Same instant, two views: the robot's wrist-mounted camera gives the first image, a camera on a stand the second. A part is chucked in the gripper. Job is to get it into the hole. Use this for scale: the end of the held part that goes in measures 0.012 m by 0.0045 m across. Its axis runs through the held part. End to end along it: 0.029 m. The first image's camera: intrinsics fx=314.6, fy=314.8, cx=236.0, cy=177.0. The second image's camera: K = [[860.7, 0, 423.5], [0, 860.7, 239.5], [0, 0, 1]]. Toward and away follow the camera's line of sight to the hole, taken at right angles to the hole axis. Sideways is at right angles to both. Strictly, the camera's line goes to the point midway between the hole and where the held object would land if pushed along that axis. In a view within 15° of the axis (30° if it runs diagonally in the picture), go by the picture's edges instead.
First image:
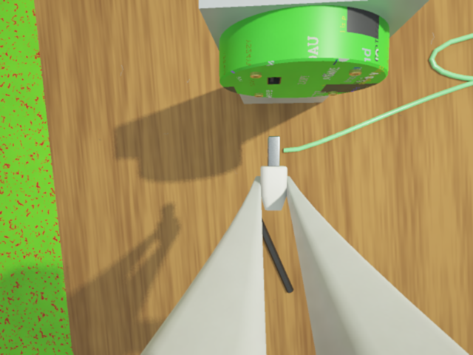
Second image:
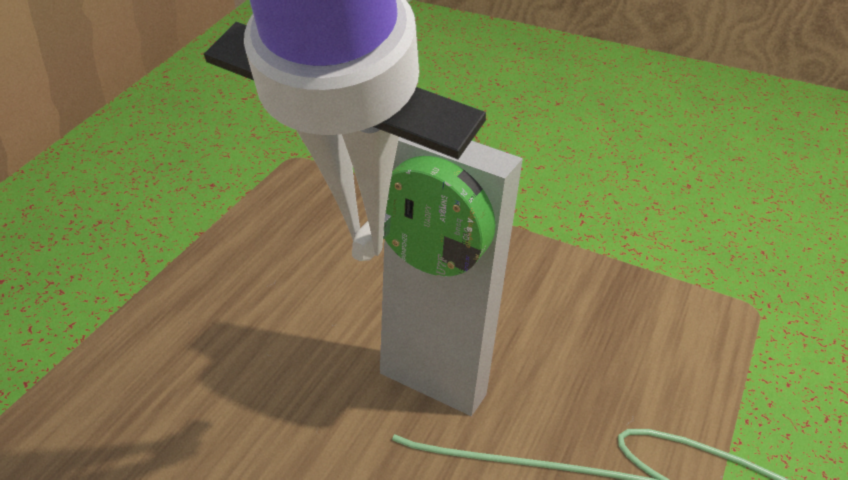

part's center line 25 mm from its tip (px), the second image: [362, 247]
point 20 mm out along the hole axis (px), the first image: [273, 128]
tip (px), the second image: [387, 223]
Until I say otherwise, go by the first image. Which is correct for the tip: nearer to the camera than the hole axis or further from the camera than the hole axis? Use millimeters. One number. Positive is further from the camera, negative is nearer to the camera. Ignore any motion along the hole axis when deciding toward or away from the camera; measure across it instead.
-5.4
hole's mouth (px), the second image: [409, 208]
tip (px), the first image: [273, 137]
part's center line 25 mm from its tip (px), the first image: [272, 197]
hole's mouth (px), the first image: [274, 80]
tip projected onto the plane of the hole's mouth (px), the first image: [273, 77]
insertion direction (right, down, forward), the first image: [0.00, -1.00, -0.07]
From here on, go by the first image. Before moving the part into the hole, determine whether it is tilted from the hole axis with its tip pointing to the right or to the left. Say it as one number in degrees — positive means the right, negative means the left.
0
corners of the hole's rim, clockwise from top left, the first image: [268, 77], [280, 77], [279, 83], [268, 84]
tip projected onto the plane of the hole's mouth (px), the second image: [409, 201]
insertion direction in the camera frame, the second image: [0.49, -0.53, 0.69]
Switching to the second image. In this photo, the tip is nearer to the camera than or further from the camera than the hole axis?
nearer
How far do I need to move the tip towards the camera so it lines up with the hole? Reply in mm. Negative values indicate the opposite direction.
-4.5
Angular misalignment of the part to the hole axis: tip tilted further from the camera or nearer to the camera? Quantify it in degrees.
further, 1 degree
